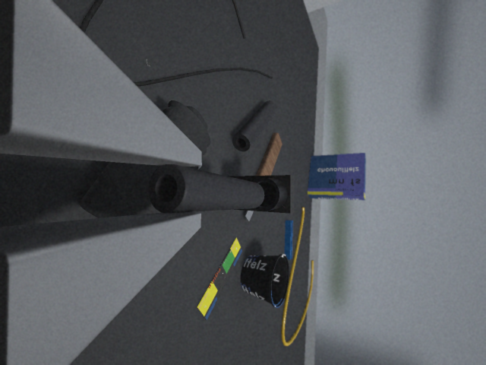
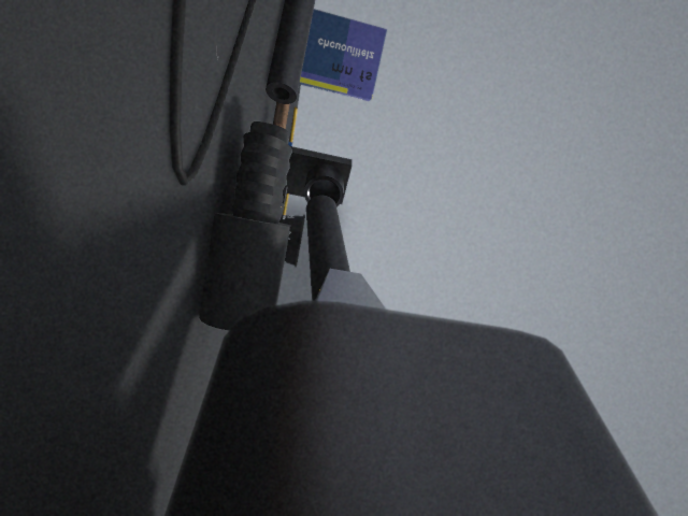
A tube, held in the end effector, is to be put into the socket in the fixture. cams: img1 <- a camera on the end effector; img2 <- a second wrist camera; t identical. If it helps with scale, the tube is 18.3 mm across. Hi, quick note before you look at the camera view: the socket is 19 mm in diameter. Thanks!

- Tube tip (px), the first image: (251,195)
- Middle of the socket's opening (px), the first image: (263,194)
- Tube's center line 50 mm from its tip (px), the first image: (215,192)
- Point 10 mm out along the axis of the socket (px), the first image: (257,194)
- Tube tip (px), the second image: (321,209)
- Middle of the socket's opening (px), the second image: (323,194)
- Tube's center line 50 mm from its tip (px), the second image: (328,261)
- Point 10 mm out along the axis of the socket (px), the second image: (323,202)
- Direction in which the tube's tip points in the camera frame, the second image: [-0.12, -0.61, 0.78]
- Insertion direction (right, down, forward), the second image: [0.00, -0.65, 0.76]
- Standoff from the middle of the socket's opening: 17.9 mm
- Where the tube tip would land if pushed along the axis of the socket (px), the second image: (322,194)
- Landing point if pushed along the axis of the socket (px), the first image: (263,194)
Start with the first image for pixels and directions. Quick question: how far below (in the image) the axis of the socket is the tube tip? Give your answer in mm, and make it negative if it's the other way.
0.0
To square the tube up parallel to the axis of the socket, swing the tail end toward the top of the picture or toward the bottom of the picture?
Down
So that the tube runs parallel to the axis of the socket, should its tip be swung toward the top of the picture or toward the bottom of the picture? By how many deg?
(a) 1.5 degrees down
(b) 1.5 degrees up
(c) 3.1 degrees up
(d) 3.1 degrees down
c
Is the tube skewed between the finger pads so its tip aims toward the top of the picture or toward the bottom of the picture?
Down
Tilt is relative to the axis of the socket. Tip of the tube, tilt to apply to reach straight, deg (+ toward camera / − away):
6.7°
